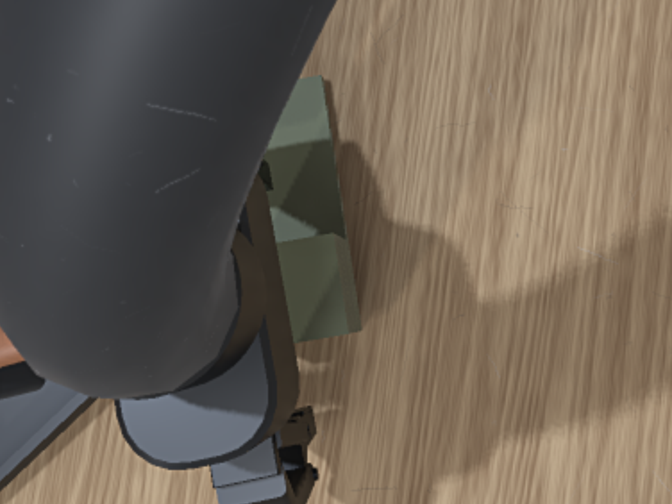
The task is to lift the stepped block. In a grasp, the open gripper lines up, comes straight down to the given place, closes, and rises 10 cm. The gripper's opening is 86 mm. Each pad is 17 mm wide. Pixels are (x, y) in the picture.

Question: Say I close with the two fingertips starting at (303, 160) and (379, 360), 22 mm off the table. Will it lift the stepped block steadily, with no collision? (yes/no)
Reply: yes
